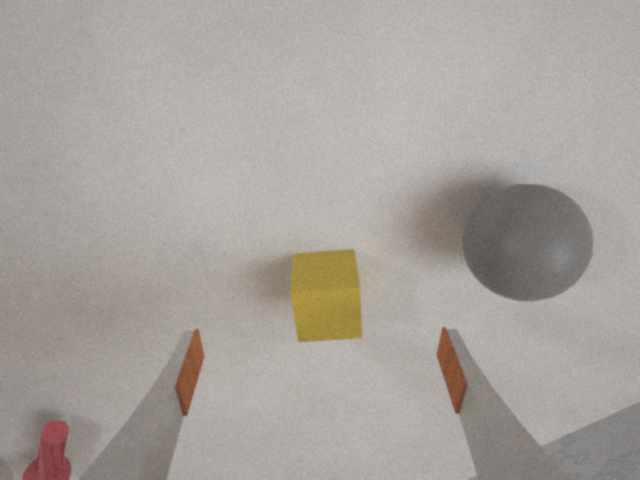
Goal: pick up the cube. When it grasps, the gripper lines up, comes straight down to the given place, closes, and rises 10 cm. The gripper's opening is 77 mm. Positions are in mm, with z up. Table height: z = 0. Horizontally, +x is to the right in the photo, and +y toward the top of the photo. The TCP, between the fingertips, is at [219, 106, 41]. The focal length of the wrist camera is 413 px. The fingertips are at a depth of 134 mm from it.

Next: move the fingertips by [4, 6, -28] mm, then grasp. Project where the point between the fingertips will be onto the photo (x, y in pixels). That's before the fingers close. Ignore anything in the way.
[330, 275]

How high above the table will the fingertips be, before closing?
13 mm

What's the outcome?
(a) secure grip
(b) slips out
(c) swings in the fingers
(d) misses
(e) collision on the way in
a

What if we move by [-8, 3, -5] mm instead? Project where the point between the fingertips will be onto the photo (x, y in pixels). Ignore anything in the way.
[295, 324]
